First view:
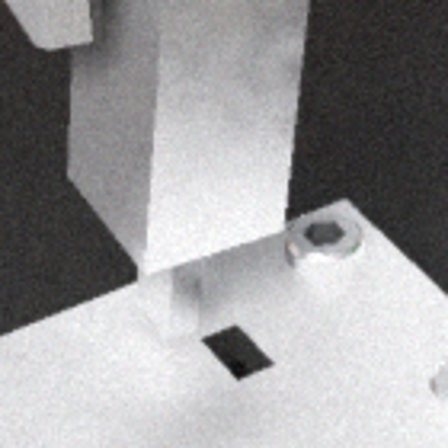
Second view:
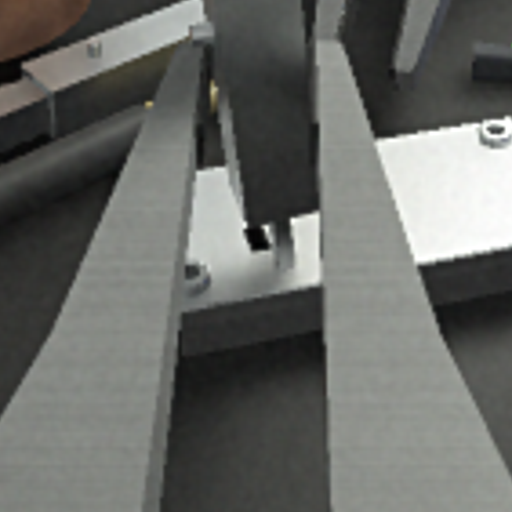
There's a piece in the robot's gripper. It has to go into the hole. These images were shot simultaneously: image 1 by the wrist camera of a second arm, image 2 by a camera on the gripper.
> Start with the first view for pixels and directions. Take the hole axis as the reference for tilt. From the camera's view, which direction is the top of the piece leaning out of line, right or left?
Right

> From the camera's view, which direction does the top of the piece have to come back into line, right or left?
Left

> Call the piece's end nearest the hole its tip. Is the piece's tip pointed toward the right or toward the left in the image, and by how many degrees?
Toward the left, 7°

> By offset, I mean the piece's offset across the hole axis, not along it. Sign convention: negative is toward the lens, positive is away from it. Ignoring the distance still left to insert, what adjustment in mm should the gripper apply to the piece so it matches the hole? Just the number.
-4.4

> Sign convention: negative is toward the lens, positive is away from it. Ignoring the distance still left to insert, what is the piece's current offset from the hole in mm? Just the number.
4.4

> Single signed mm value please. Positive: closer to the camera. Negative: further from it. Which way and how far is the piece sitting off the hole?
-4.4

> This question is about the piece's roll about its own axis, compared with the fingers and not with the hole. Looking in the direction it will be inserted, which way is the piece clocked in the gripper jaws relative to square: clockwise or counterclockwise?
Counterclockwise

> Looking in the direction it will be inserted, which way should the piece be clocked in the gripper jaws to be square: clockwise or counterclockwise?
Clockwise

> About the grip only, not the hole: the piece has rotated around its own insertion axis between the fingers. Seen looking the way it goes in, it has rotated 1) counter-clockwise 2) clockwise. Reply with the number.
1

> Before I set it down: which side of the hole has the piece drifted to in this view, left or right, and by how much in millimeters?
Left, 5.3 millimeters

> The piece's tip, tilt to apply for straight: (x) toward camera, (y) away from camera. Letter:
x

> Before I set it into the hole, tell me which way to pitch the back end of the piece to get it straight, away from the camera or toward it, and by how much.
Away from the camera by 3°
